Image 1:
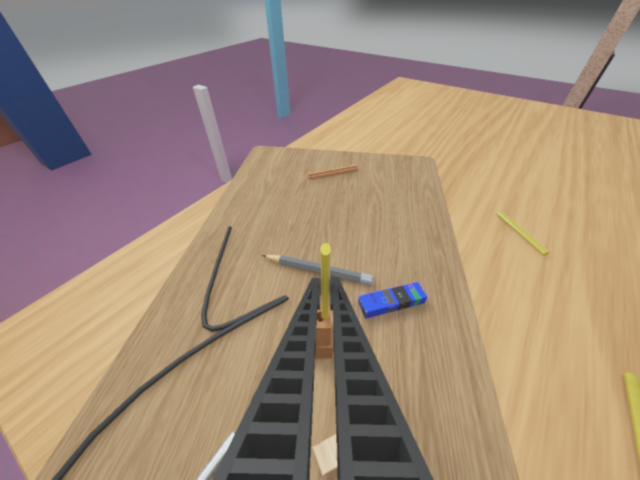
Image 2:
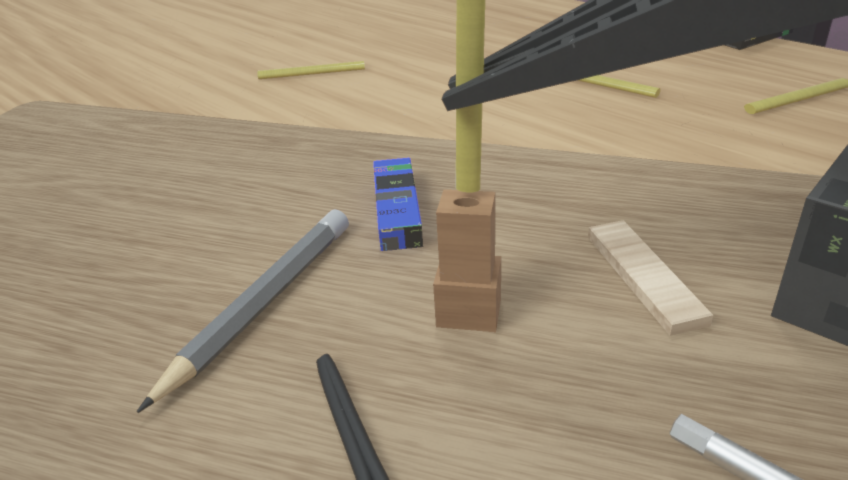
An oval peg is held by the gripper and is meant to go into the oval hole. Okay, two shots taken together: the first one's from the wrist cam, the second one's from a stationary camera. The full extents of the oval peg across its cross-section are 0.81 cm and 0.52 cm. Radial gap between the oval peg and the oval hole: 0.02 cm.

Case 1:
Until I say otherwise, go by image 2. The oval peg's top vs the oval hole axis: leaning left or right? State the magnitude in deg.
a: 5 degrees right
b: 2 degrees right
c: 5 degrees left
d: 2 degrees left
b

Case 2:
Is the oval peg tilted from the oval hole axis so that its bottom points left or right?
left

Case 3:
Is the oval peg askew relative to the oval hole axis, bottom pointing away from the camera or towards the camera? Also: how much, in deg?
0 degrees

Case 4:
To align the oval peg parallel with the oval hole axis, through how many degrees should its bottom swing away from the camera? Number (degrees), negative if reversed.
0

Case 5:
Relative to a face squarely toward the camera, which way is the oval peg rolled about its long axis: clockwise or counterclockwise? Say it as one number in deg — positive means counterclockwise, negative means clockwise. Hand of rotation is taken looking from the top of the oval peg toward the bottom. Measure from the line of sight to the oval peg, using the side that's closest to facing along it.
-7

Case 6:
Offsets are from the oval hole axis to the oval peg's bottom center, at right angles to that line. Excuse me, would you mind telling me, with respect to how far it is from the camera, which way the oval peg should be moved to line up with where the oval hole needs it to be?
Nearer the camera

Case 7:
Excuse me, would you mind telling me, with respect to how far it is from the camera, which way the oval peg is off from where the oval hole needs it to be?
Too far from the camera

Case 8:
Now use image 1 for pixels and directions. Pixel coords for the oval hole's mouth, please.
(320, 316)

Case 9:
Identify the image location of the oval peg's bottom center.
(324, 314)

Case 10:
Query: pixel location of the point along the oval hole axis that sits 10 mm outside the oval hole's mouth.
(320, 309)

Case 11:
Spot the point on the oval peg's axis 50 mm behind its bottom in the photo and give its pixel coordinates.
(325, 271)

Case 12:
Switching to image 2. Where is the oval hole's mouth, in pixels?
(466, 201)

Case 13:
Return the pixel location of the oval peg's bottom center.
(467, 188)

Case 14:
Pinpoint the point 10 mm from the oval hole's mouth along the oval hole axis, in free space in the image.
(465, 174)

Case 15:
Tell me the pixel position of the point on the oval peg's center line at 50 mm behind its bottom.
(470, 35)

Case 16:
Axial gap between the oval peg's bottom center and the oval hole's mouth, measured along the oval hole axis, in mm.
3.4 mm

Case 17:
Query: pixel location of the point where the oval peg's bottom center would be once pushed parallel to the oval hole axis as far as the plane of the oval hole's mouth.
(468, 197)

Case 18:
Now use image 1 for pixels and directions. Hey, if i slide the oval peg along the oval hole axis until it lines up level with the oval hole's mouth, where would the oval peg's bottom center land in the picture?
(324, 316)
